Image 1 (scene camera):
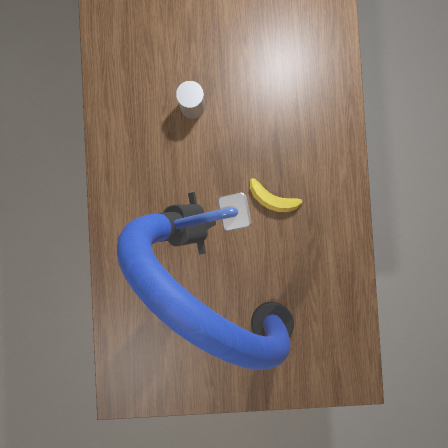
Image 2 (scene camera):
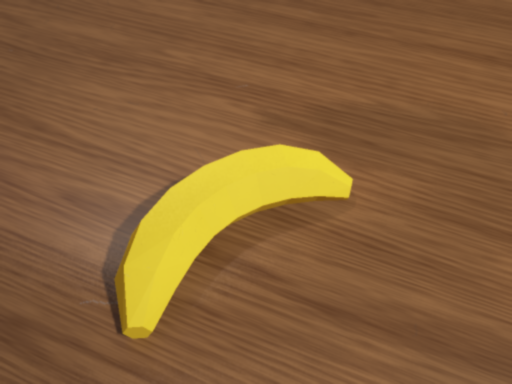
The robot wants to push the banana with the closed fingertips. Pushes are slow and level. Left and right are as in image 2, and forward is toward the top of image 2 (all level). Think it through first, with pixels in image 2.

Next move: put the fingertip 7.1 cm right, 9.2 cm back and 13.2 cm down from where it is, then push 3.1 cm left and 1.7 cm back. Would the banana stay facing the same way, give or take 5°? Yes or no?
Center of mass: (225, 207)
Path: (379, 153) to (324, 176)
Looking along the push, its line passes 0.1 cm left of the center of mass.
That leaves almost no lever to turn it.
Answer: Yes
